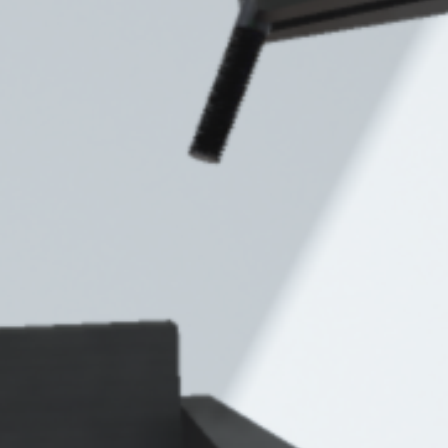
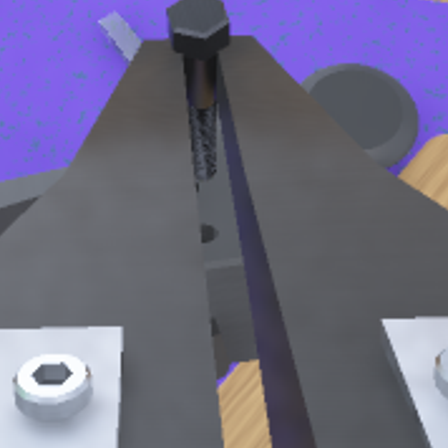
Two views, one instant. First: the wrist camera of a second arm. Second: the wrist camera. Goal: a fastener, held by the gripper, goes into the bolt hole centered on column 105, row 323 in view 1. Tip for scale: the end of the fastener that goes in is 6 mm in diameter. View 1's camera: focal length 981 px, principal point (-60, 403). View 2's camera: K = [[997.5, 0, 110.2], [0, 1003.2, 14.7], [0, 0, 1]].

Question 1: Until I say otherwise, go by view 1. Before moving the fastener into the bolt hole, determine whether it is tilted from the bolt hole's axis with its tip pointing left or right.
Left

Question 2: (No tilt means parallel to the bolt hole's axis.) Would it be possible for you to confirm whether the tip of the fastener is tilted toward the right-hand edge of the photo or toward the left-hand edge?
It is tilted toward the left-hand edge.
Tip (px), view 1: (203, 158)
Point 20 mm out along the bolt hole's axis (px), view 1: (102, 208)
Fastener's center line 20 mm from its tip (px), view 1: (245, 43)
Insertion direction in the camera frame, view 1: [0.04, 1.00, 0.06]
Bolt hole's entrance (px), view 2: (202, 233)
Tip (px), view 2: (201, 169)
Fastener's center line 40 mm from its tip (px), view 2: (198, 24)
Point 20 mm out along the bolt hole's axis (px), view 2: (199, 154)
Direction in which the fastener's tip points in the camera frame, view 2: [0.08, 0.70, 0.71]
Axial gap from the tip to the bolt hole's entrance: 27.3 mm
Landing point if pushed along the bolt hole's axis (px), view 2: (205, 284)
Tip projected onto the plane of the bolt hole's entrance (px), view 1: (207, 318)
